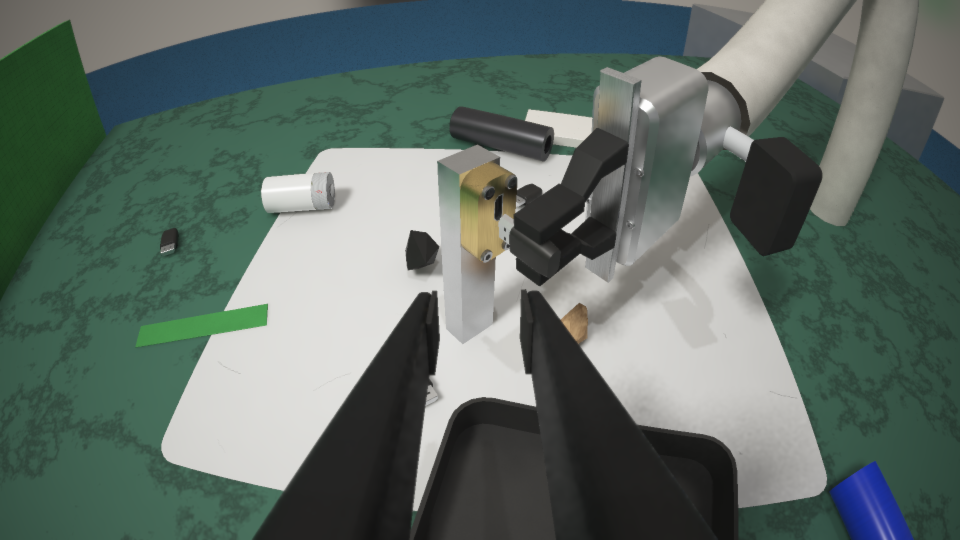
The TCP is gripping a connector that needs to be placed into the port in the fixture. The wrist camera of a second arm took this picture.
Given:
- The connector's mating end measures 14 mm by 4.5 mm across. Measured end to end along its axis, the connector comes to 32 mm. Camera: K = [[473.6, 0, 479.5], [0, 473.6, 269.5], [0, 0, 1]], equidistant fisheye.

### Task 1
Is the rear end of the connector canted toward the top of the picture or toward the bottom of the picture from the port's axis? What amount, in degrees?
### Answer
1 deg down

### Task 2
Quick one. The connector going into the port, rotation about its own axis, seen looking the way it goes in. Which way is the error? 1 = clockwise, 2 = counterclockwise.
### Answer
2

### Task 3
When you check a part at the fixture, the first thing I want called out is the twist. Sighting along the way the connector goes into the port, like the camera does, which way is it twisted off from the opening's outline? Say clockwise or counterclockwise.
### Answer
counterclockwise

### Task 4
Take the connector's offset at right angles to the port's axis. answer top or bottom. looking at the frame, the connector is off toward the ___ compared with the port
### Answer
bottom

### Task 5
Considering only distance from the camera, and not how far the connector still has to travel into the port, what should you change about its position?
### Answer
Move it farther from the camera

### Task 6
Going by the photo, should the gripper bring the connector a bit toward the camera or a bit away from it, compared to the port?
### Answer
A bit away from the camera, 7 mm.

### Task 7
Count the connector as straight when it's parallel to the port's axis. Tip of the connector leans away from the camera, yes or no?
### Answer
No

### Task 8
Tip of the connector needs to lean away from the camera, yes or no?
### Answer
Yes

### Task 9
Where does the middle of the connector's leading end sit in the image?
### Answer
[501, 227]

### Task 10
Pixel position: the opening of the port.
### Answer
[498, 208]

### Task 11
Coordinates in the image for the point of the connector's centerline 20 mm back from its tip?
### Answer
[533, 249]

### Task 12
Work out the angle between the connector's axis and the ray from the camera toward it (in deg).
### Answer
59

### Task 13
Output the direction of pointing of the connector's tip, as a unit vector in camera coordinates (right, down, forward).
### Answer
[-0.68, -0.54, 0.49]

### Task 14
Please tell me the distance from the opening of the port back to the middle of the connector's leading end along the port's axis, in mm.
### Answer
12

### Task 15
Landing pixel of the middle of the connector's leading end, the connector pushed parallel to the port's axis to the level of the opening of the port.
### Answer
[484, 215]

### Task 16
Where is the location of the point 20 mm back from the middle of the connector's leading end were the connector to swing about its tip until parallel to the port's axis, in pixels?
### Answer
[533, 248]

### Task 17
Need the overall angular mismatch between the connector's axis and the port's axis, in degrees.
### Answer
3
